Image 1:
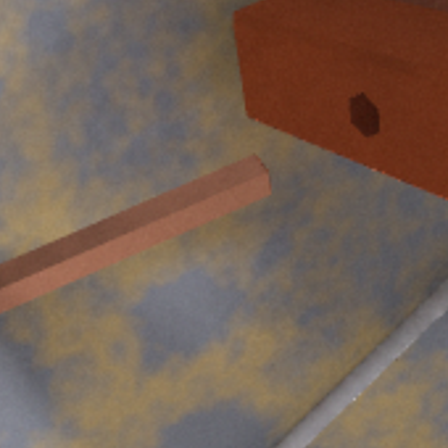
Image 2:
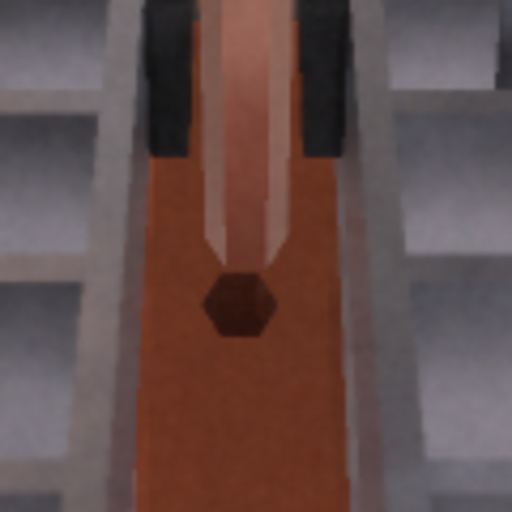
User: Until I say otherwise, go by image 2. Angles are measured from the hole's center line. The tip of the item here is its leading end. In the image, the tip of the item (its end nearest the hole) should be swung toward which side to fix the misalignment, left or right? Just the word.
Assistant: left
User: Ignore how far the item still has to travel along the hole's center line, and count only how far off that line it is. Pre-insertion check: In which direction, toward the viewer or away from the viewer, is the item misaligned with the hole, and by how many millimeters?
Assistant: Toward the viewer, 2.8 mm
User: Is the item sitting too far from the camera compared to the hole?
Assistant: No
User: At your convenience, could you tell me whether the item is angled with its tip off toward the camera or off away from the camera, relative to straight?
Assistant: Toward
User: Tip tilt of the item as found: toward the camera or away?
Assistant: As found, the tip is tilted 4° toward the camera.
